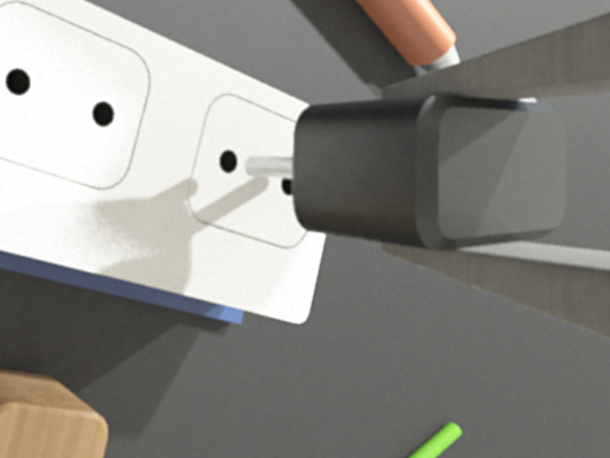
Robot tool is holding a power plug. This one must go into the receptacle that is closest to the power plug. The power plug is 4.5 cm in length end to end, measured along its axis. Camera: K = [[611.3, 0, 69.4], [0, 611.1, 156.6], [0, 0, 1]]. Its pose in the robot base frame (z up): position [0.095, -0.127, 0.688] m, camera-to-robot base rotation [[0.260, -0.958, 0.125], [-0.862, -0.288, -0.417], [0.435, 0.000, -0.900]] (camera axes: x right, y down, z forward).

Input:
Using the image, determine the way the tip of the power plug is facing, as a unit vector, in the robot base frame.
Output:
[0.00, 0.04, -1.00]
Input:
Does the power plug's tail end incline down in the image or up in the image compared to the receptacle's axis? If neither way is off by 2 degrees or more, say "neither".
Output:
neither
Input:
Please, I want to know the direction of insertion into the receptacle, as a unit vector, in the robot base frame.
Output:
[0.00, 0.00, -1.00]
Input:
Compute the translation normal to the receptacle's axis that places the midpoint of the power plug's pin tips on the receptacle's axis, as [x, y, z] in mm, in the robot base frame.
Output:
[-2.0, 0.2, 0.0]
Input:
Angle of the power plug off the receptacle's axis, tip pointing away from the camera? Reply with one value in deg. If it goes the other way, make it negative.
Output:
-2
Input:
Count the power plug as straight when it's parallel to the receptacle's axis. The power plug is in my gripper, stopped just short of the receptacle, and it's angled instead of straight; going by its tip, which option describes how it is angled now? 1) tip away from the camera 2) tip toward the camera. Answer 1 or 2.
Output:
2
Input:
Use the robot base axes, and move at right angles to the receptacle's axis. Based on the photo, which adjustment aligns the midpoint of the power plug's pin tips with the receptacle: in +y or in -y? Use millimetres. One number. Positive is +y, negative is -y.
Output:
0.2
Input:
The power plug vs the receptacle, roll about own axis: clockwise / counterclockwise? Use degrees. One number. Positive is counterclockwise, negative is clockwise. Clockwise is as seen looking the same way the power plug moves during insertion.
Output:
17
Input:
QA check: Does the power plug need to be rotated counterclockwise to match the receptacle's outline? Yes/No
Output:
No
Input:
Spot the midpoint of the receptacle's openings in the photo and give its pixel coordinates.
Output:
(259, 173)
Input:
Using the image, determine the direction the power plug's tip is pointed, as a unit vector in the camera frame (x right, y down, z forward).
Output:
[-0.47, -0.01, 0.88]
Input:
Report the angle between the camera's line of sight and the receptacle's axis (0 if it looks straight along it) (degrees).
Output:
43
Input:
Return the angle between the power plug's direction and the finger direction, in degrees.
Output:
2
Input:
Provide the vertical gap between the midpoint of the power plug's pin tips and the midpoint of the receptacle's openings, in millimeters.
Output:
6.2
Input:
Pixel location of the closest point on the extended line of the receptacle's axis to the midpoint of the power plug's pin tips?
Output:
(279, 174)
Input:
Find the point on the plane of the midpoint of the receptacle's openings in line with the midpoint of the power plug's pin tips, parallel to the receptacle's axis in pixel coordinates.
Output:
(262, 165)
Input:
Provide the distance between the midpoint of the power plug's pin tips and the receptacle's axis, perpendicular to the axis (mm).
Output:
2.0
